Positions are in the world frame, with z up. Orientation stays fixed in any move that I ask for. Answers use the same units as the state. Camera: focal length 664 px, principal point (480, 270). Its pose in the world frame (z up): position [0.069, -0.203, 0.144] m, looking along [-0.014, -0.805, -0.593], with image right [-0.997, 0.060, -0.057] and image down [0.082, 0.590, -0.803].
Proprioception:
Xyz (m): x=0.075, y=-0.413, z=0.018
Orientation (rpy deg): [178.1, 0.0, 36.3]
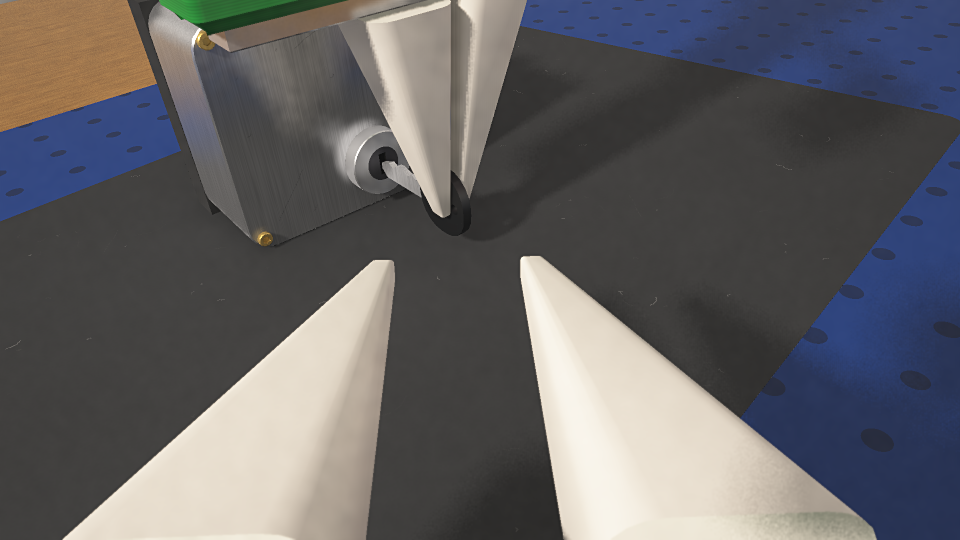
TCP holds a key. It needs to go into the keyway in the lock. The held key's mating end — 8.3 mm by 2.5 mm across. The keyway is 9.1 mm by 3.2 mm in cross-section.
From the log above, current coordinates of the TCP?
x=0.075, y=-0.413, z=0.018
